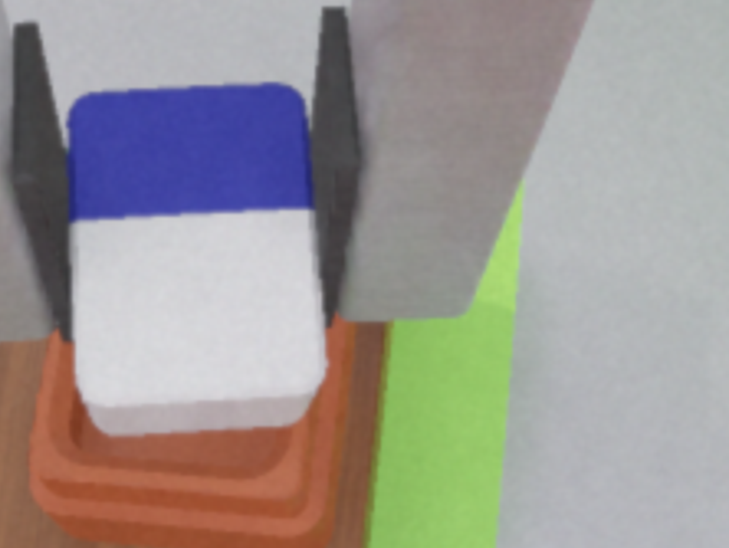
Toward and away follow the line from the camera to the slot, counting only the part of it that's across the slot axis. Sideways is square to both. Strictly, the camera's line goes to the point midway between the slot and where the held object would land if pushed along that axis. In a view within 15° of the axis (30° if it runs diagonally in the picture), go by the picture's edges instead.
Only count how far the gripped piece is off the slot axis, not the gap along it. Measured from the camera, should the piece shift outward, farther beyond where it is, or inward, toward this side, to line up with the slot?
Outward

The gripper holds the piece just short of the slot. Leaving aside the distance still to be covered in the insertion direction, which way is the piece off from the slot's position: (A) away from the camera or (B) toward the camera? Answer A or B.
B

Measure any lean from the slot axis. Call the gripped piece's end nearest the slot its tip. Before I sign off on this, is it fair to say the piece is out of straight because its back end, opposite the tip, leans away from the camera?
No

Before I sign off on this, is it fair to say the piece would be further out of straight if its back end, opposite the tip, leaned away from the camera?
No

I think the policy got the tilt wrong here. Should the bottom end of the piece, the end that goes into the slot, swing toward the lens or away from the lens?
toward

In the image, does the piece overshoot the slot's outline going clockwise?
No.

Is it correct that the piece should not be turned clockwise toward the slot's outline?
No

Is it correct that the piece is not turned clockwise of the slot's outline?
Yes

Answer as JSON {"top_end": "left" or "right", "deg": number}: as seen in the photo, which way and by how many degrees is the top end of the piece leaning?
{"top_end": "right", "deg": 5}

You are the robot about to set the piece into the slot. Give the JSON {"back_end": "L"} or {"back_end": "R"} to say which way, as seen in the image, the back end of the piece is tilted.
{"back_end": "R"}

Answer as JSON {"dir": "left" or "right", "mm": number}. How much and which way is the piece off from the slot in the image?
{"dir": "right", "mm": 2}
